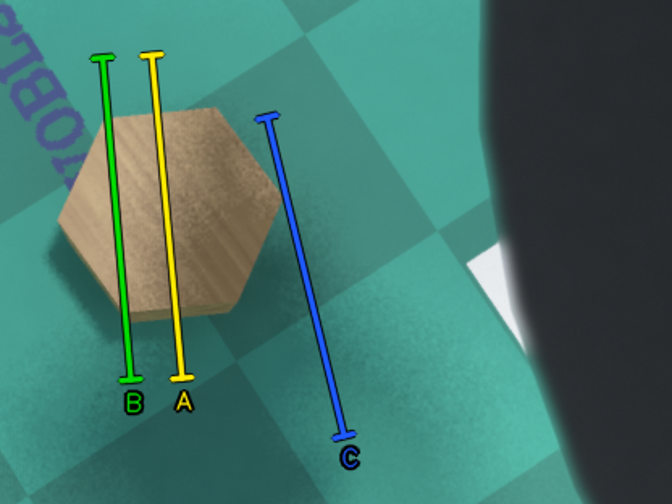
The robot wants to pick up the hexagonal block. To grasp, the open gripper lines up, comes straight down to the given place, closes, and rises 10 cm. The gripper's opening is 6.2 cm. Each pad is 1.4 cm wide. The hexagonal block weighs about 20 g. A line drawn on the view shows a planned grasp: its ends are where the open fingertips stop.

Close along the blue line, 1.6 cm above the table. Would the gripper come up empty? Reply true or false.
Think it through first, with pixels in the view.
Open fingertips: (267, 117) and (344, 436)
Way in: clear.
The fingers overlap it by 1.5 cm from their tips.
They only catch its edge, so the first finger pushes it aside.
Answer: true
